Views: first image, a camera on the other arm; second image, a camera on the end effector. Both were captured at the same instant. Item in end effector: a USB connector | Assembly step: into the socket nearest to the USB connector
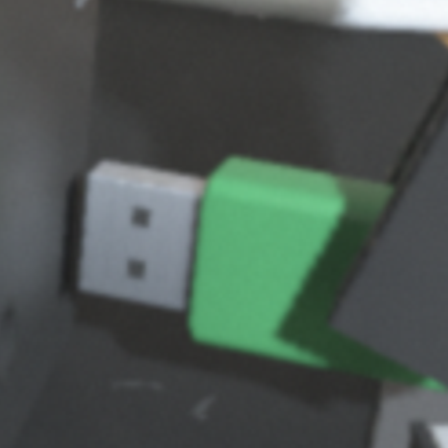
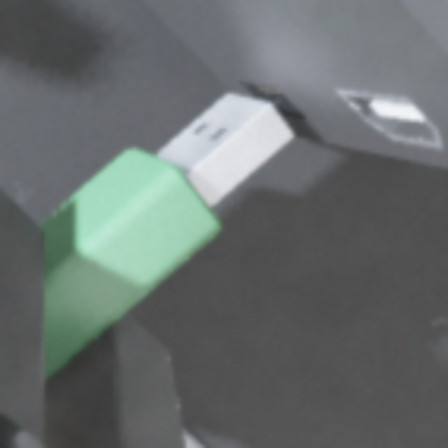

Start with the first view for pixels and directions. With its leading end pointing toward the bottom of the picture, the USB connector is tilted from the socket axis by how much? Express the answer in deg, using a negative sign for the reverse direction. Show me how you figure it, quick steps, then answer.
Leading end at (90, 225)
20 mm back along its center line: (288, 263)
If it were straight, that would be at (292, 258)
The difference has a component of 6.4 px toward the bottom of the picture
At about 10.56 px/mm, that's 6.4 / 10.56 = 0.6 mm
Its rear end leans asin(0.6 / 20) = 2° that way, so its leading end points toward the top of the picture
Answer: -2
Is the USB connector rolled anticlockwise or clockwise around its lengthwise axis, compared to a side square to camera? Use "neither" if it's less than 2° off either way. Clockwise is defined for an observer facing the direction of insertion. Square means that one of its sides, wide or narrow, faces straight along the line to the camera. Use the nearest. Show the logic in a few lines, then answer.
Across its leading end, its midline runs from (85, 283) to (95, 166)
Square to the camera, that would run from (78, 286) to (101, 164)
So it's rolled about 21° anticlockwise
Answer: Anticlockwise
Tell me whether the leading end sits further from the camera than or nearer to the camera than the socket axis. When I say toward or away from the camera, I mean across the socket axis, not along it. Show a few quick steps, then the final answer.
The first view: leading end at (90, 225), socket at (67, 237)
The second view: leading end at (261, 113), socket at (272, 99)
Let g be the gap along the axis, d the offset away from the first view's camera, and s the offset downward in the first view
s ≈ -1.5 mm
In the first view it looks 2.0 mm out along the axis: 0.98 g + 0.18 d = 2.0
In the second view it looks 0.1 mm across the axis (right is positive): 0.76 d - 0.65 s = 0.1
Solving: g = 2.3 mm, d = -1.2 mm
Answer: Nearer
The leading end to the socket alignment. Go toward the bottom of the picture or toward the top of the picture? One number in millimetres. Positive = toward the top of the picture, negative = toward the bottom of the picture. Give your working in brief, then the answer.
Leading end at (90, 225), socket at (67, 237)
Gap along the axis ≈ 2.2 mm
Pushed straight in, it lands at (68, 221)
Its miss has a component of 15.9 px toward the top of the picture
Scale that way ≈ 10.31 px/mm
Offset = 15.9 / 10.31 = 1.5 mm
Answer: -1.5
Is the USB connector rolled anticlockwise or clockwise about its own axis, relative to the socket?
Clockwise
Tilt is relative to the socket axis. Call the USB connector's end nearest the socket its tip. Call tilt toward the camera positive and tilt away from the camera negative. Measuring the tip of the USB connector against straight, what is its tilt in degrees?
-6°
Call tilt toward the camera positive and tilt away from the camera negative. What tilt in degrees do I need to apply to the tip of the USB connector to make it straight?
+6°
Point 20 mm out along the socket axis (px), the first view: (268, 270)
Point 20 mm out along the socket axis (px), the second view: (144, 234)
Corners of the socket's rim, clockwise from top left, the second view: (238, 81), (276, 86), (308, 119), (268, 112)
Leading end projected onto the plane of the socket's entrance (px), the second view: (275, 98)
